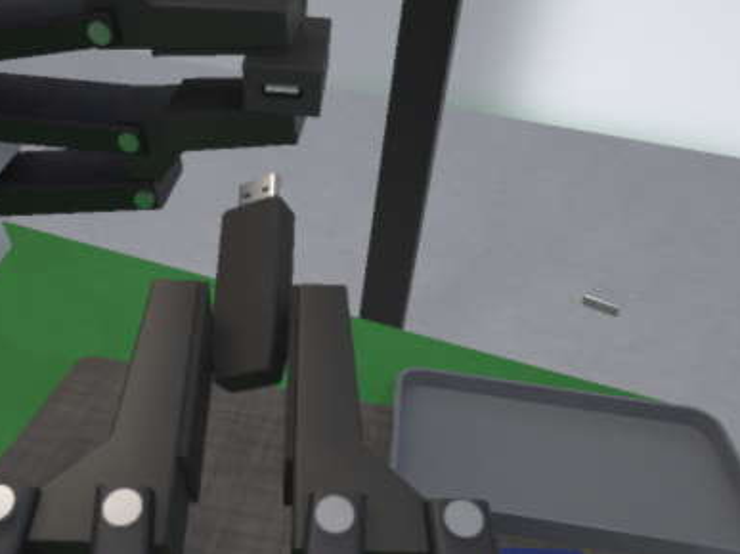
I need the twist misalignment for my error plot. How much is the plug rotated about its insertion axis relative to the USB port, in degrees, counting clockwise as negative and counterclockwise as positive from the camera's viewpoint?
28°
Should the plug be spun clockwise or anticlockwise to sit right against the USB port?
clockwise
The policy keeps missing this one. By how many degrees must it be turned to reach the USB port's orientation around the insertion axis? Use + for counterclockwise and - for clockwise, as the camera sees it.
-28°
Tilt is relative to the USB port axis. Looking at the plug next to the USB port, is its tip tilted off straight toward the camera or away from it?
Its tip is tilted off toward the camera.
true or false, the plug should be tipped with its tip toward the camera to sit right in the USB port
false
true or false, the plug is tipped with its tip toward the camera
true
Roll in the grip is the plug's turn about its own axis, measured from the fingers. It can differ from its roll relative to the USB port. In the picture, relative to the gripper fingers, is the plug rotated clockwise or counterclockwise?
It's rotated counterclockwise.
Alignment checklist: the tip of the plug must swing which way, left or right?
right
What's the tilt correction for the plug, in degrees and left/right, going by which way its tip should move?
8° right
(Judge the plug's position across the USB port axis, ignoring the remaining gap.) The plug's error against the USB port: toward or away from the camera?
Away
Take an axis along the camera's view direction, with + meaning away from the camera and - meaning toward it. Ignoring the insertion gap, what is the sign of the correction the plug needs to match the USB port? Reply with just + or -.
-
